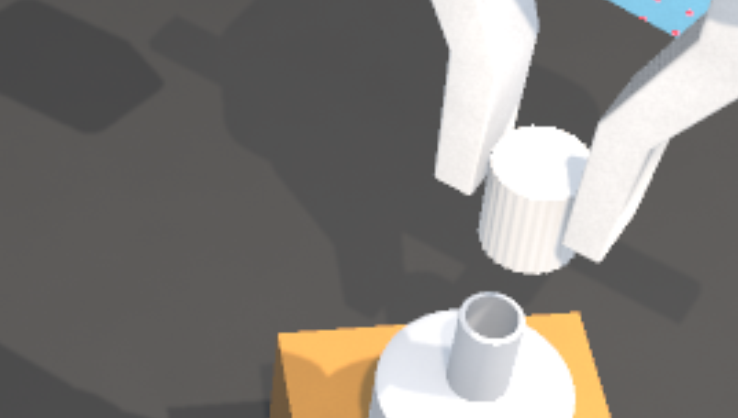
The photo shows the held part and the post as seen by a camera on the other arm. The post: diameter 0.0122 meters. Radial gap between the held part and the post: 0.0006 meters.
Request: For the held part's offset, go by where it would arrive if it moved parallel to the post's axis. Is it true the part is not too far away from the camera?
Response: No

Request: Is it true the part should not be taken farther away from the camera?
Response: Yes
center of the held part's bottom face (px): (528, 236)
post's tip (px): (492, 317)
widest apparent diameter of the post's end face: 67 px
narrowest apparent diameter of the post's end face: 51 px
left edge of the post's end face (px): (460, 309)
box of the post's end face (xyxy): [459, 291, 525, 343]
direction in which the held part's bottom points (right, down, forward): [-0.03, 0.66, 0.75]
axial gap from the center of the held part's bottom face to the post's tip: 20.3 mm
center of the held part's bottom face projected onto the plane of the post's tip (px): (509, 308)
